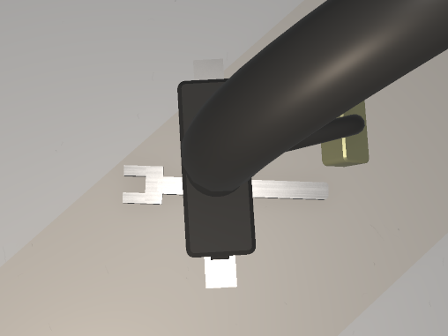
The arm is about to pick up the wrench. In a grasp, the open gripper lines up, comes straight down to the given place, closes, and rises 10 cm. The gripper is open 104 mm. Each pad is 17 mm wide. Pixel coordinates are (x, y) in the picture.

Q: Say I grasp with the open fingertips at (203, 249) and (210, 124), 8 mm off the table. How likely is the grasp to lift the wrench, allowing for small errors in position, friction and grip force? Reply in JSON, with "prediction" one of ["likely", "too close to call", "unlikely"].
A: {"prediction": "too close to call"}
